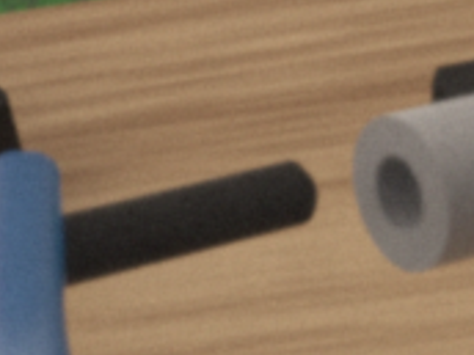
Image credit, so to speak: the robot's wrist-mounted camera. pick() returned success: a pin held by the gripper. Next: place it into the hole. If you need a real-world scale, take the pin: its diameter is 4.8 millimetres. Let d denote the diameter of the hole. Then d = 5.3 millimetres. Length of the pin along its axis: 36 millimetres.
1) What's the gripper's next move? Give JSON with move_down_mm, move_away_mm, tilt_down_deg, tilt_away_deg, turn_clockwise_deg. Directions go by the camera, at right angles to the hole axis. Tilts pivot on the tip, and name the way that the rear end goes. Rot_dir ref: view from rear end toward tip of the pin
{"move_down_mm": 1.8, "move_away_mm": -9.5, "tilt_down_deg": -1, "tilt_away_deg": 5, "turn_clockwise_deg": 0}
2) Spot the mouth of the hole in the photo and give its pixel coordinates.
[398, 194]
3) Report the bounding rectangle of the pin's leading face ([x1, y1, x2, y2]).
[292, 169, 318, 210]
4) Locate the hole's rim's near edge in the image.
[420, 189]
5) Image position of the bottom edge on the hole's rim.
[408, 232]
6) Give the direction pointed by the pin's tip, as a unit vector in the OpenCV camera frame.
[0.86, -0.15, 0.49]
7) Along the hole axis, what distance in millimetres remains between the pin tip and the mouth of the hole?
1.4 mm
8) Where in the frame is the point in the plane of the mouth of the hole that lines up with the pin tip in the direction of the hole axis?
[320, 186]
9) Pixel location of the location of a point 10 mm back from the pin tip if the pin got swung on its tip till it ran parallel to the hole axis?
[184, 219]
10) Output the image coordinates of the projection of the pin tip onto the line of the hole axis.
[381, 198]
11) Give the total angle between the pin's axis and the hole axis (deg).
4.7
